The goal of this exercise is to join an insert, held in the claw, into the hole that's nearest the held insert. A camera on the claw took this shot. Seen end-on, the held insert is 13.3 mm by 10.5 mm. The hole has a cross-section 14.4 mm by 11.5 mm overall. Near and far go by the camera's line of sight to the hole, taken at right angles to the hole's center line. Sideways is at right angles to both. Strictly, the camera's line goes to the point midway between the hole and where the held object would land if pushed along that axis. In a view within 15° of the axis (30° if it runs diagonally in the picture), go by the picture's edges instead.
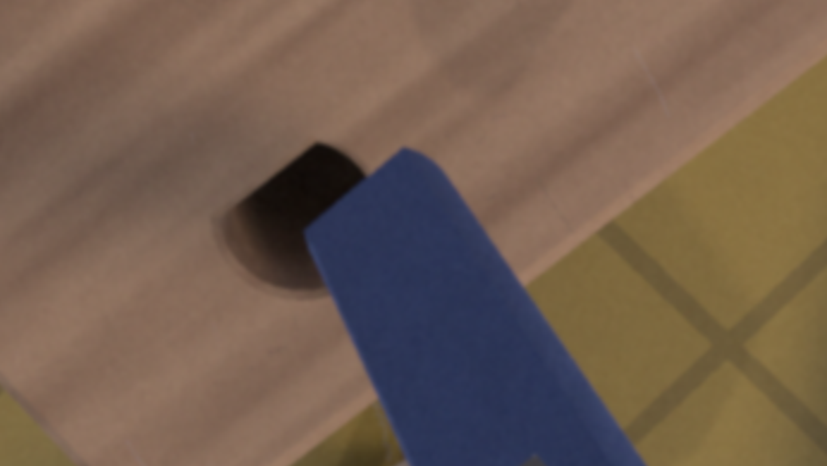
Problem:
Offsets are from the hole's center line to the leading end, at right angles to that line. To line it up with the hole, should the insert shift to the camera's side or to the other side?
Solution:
the other side

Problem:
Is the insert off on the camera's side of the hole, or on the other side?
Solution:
the camera's side

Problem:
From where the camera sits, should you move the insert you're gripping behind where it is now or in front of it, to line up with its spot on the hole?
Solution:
Behind

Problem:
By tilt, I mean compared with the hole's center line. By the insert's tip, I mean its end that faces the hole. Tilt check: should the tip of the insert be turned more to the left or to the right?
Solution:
right

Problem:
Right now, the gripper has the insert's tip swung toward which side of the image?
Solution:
Left

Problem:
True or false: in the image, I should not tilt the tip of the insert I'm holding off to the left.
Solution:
True

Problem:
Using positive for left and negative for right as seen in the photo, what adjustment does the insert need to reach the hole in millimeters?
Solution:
+7 mm

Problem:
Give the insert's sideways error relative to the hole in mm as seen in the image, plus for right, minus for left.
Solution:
+7 mm
